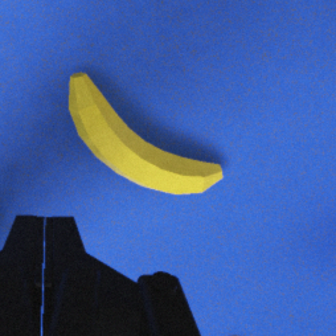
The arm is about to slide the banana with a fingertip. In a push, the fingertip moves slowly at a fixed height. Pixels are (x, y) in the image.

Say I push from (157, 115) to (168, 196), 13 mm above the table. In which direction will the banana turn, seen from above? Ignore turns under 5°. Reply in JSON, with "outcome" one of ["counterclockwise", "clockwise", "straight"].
{"outcome": "clockwise"}
